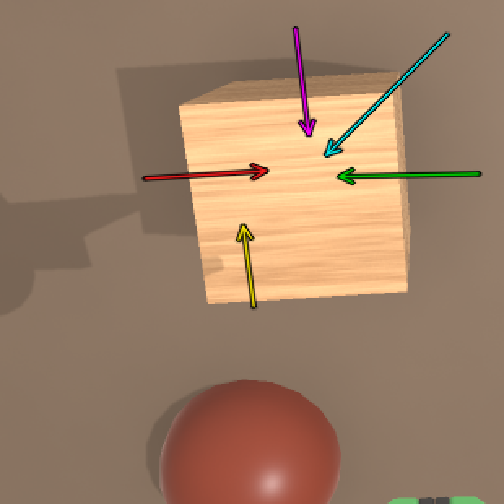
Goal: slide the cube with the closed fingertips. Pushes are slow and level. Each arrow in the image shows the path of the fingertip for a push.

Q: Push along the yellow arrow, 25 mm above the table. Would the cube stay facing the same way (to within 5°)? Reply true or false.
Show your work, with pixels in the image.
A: The push goes from (253, 306) to (243, 226).
In the image, it goes mostly up.
The center of mass is at (312, 176).
The push's line passes left of the center of mass.
Pushing up, left of the center of mass, turns it clockwise.
Answer: false
